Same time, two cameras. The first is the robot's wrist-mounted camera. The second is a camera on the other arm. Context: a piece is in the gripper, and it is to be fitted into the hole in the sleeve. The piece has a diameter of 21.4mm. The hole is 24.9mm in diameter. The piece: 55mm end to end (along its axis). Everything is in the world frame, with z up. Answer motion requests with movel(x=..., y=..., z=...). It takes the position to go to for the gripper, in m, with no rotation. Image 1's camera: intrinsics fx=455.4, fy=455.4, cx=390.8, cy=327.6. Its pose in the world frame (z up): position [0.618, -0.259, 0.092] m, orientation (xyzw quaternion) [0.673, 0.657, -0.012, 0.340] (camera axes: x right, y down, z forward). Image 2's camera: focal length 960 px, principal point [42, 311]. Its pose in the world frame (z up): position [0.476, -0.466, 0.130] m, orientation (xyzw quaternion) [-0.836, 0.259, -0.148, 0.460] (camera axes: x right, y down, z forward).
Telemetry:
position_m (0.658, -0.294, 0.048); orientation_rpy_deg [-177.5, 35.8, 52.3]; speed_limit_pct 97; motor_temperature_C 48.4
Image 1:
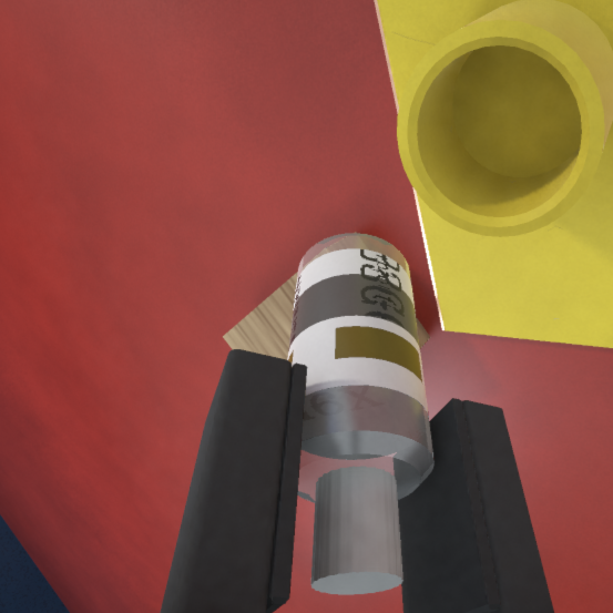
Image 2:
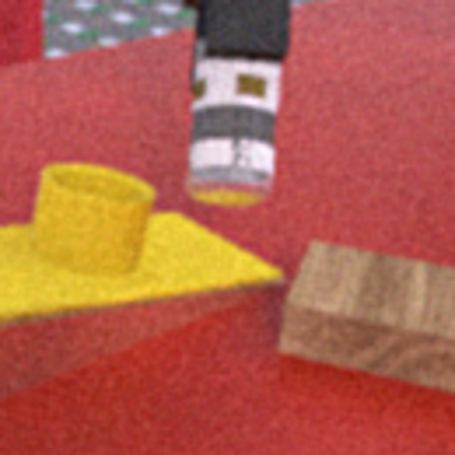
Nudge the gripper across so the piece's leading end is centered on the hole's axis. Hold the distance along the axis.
movel(x=0.638, y=-0.266, z=0.052)
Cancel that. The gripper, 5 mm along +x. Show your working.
Now at (0.658, -0.294, 0.048)
Move by (0.005, 0.000, 0.000)
x: 0.658 + 0.005 = 0.663
y: -0.294 + 0.000 = -0.294
z: 0.048 + 0.000 = 0.048
Answer: movel(x=0.663, y=-0.294, z=0.048)
